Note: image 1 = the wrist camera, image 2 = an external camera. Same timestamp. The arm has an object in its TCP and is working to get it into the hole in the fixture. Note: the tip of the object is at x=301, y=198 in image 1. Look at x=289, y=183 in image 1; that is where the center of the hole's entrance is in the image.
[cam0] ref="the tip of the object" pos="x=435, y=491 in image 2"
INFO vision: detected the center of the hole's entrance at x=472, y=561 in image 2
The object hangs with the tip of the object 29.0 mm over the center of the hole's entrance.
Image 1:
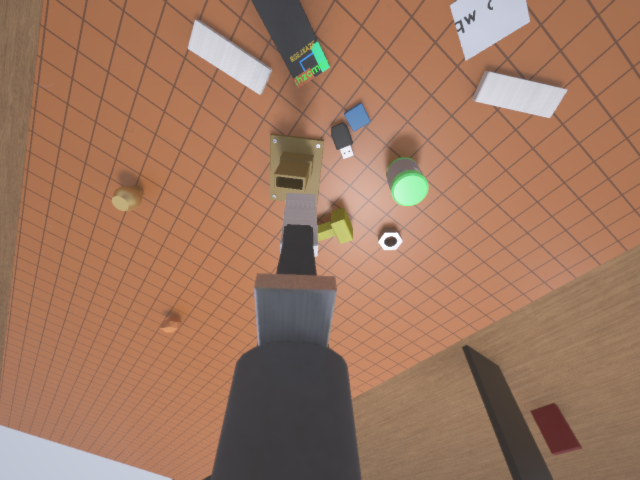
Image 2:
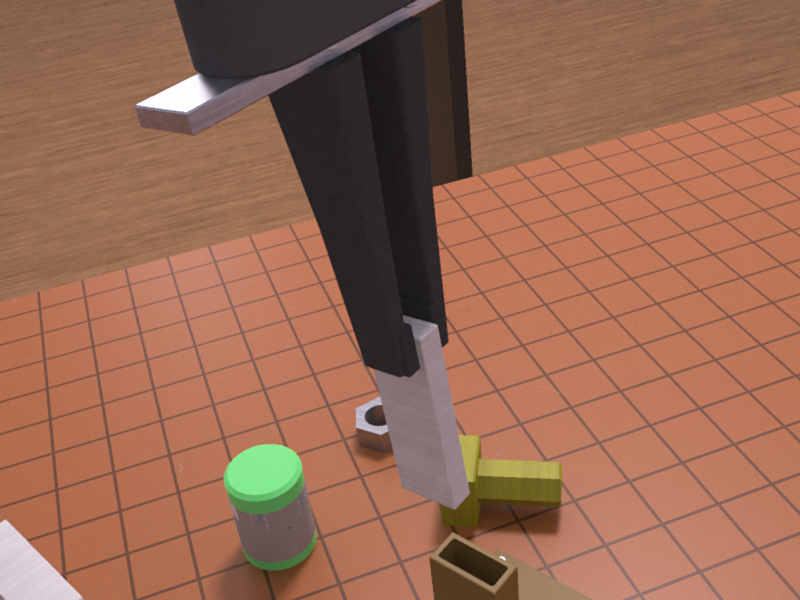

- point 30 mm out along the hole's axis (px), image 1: x=283, y=197
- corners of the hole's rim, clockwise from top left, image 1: x=276, y=176, x=303, y=179, x=302, y=190, x=276, y=186
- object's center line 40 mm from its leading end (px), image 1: x=300, y=222
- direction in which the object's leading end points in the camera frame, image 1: [-0.02, -0.58, 0.81]
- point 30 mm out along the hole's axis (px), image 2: x=468, y=506
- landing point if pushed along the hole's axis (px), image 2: x=441, y=544
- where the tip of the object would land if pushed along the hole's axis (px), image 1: x=304, y=185
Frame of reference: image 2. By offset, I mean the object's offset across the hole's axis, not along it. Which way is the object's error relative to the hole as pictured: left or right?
Left
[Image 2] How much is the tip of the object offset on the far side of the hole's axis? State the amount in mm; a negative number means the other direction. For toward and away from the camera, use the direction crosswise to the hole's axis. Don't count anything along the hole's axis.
9.4
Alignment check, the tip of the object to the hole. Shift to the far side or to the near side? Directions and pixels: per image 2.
near side
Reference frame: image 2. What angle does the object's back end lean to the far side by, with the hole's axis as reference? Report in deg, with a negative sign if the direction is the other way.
4
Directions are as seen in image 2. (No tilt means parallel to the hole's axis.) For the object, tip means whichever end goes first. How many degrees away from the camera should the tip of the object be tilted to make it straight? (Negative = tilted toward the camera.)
4°
